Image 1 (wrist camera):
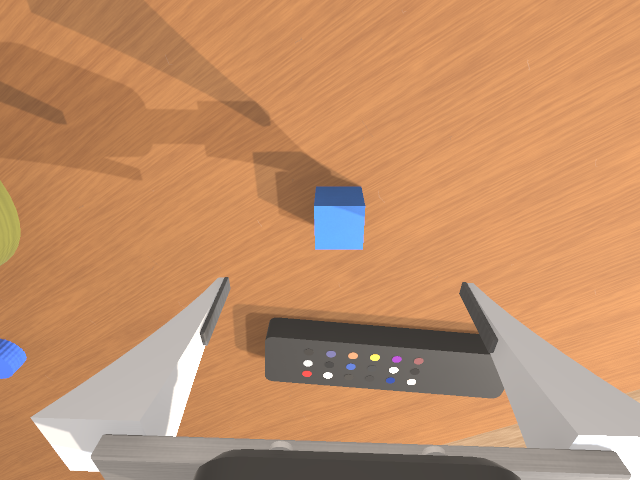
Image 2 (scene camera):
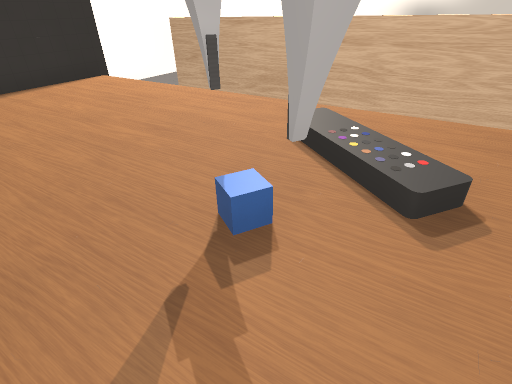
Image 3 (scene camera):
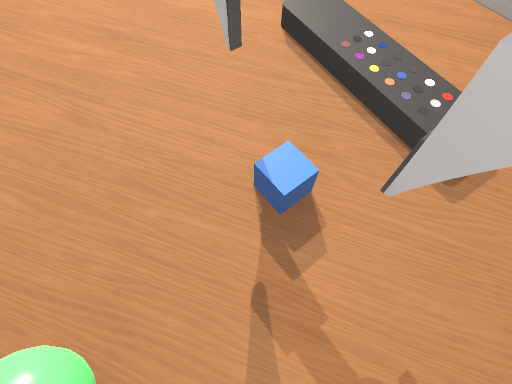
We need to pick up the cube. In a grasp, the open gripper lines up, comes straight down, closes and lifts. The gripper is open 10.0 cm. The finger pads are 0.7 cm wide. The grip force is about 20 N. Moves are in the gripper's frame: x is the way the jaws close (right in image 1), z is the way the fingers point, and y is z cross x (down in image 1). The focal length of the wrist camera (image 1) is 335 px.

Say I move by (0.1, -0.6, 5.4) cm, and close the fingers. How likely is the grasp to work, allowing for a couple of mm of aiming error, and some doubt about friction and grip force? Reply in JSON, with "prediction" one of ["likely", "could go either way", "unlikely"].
{"prediction": "likely"}

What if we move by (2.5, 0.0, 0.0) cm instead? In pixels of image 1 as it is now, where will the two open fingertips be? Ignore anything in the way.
(287, 283) and (520, 288)

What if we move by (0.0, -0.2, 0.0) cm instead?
(228, 278) and (460, 283)

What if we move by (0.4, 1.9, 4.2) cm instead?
(259, 263) and (435, 266)
